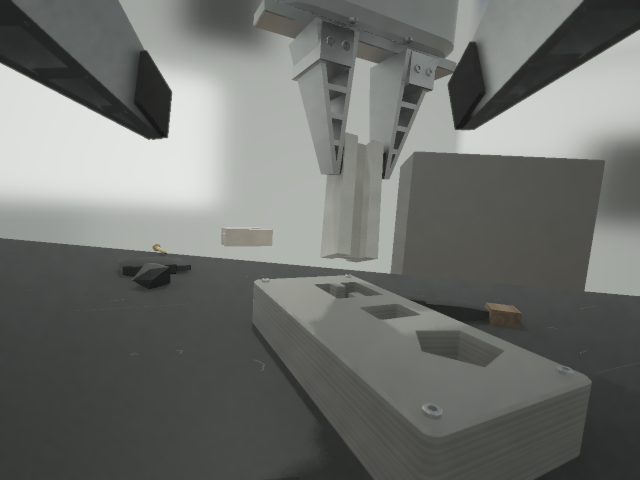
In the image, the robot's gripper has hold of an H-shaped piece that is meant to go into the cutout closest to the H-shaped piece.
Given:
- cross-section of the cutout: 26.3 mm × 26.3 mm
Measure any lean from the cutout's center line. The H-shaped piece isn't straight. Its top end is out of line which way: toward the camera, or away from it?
away
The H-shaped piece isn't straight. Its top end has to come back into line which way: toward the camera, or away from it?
toward
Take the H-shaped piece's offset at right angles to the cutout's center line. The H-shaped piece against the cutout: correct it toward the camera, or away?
toward the camera
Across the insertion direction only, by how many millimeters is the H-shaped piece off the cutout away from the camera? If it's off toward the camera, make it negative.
+8.8 mm
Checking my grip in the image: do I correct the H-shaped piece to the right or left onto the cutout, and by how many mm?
Right, 0.9 mm
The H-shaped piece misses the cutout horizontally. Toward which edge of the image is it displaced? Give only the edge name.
left
